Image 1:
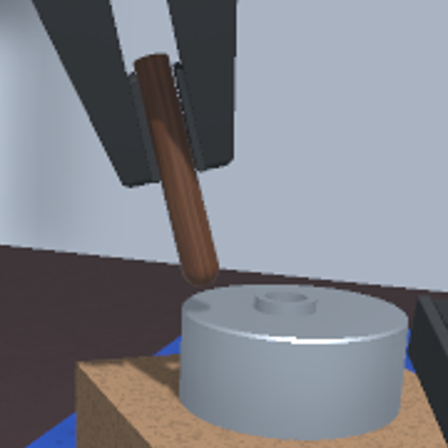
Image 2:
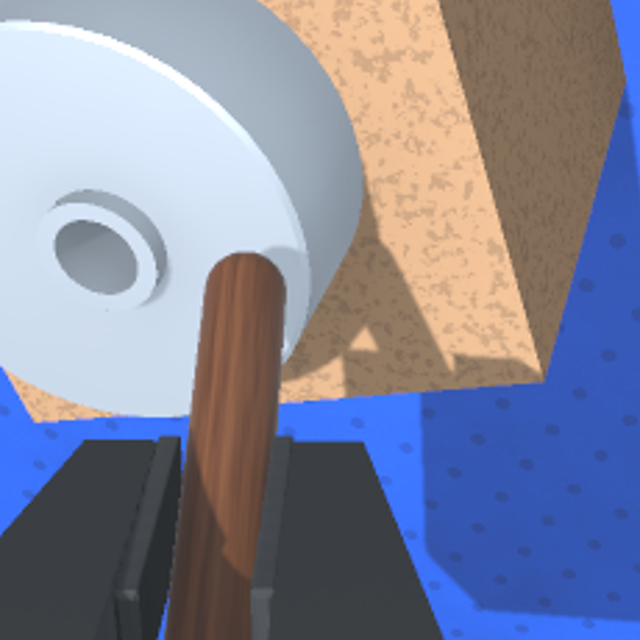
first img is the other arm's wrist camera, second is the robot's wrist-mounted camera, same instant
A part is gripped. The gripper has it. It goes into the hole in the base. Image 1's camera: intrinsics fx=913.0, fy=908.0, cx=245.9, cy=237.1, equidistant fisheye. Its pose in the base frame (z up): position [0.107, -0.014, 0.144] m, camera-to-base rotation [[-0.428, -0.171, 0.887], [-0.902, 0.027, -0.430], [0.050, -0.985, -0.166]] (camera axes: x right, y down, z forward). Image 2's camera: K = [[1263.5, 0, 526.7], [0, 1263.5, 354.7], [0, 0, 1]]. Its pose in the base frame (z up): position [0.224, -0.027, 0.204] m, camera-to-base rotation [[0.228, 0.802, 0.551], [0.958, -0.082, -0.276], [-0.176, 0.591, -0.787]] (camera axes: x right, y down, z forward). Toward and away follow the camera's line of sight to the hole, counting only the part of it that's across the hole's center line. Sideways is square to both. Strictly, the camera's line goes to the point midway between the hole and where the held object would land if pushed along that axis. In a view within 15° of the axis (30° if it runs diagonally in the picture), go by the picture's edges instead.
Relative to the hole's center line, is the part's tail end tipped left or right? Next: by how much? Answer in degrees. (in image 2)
21° right
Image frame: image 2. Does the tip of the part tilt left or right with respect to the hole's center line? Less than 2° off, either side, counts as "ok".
left
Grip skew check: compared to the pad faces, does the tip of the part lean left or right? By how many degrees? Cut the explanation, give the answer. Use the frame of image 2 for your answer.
0°
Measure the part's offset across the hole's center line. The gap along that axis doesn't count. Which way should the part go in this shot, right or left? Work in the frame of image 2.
It should go left.
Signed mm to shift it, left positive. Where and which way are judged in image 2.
12.7 mm
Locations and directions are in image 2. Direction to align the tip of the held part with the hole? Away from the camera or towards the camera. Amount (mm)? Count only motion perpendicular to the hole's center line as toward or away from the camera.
14.8 mm away
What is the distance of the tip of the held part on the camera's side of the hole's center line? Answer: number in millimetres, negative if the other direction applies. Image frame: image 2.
14.8
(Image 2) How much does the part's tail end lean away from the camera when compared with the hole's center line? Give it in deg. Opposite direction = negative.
5
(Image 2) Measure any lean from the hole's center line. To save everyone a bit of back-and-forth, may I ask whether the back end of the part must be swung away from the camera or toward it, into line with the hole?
Toward
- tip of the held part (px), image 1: x=204, y=286
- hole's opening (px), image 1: x=286, y=296
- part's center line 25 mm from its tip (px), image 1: x=177, y=174
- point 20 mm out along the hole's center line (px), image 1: x=291, y=208
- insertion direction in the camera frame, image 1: [-0.05, 0.98, 0.17]
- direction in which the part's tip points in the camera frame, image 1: [0.24, 0.97, -0.07]
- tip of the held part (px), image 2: x=248, y=261
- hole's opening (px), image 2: x=96, y=258
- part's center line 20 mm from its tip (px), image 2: x=233, y=424
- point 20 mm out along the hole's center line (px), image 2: x=3, y=368
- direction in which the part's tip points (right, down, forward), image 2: [-0.06, -0.80, 0.59]
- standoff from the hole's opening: 3.3 mm
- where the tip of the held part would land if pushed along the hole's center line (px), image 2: x=259, y=245
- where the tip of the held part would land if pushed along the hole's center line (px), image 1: x=204, y=301
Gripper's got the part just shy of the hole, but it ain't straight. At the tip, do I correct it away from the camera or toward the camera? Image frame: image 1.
Away
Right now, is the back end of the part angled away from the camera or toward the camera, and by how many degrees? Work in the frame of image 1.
Away from the camera, 14 degrees
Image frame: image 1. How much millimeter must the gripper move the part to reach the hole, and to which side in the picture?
17.8 mm to the right
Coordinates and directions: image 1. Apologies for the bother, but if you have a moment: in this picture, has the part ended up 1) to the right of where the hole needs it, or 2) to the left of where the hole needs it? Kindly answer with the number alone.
2
